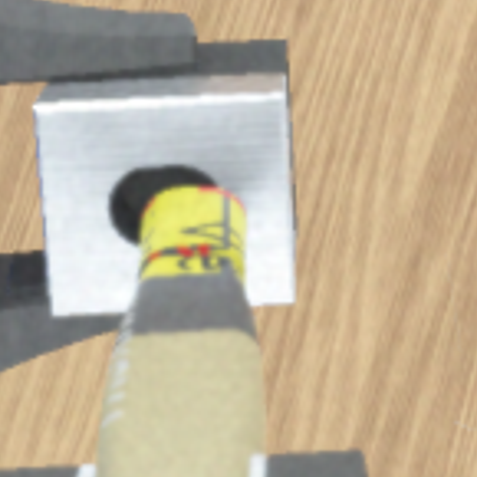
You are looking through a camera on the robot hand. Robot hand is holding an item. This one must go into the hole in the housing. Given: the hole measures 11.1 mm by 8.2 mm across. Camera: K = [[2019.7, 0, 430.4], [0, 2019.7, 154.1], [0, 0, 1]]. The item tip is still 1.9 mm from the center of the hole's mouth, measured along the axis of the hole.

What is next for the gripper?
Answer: Swing the item's rear end 4° to the left and 10° nearer to the camera, pivoting on its tip. Shift the item 3.2 mm to the left. Then guide it straight in.

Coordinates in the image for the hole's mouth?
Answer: (165, 207)

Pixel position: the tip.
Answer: (195, 219)

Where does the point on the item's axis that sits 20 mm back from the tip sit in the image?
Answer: (190, 313)

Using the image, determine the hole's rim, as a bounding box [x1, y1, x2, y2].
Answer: [111, 168, 219, 246]

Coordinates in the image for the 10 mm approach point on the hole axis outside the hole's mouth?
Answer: (158, 233)

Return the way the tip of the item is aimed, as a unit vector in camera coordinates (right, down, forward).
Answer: [-0.08, -0.40, 0.91]

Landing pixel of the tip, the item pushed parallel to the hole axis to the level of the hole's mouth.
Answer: (196, 215)

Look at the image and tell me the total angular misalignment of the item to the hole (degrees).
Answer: 11
